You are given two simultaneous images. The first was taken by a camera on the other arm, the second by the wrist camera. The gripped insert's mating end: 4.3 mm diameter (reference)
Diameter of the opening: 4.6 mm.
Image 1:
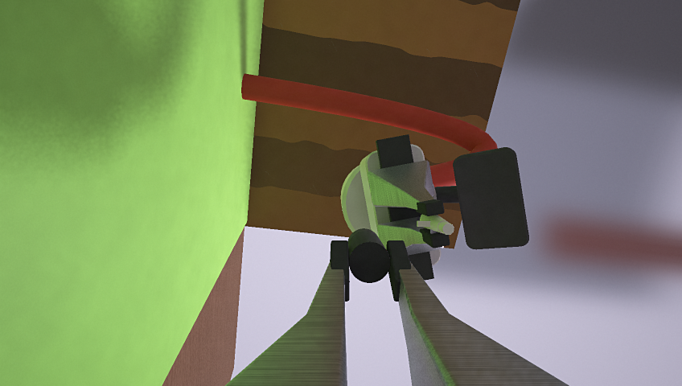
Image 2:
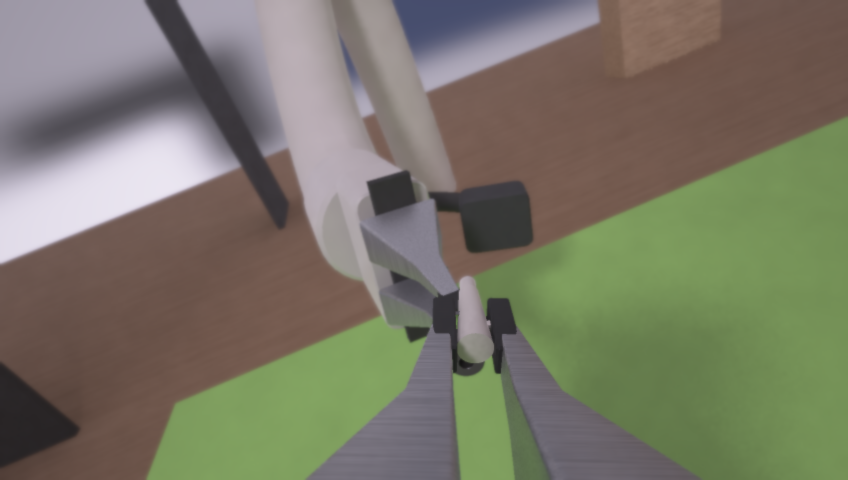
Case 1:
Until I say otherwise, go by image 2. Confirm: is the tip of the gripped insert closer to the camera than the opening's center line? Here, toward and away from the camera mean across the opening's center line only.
Yes

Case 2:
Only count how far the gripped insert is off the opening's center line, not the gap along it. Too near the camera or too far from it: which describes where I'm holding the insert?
Too near the camera.

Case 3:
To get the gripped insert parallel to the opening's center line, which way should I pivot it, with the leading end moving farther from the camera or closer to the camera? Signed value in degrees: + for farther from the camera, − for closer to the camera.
0

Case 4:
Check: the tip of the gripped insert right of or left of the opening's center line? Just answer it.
Right
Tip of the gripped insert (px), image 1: (448, 229)
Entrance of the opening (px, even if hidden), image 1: (363, 244)
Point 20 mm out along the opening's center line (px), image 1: (360, 234)
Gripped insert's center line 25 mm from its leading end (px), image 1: (430, 220)
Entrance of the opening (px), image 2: (466, 363)
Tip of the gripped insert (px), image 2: (467, 282)
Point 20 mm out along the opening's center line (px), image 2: (470, 414)
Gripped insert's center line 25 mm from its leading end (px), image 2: (474, 341)
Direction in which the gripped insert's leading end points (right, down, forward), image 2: [0.03, -0.42, 0.91]
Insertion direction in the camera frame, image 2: [0.03, -0.42, 0.91]
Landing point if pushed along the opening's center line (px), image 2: (466, 274)
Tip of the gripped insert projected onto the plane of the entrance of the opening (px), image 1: (452, 230)

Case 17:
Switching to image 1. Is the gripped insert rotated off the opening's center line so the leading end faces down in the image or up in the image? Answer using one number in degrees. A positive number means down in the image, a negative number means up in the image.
0
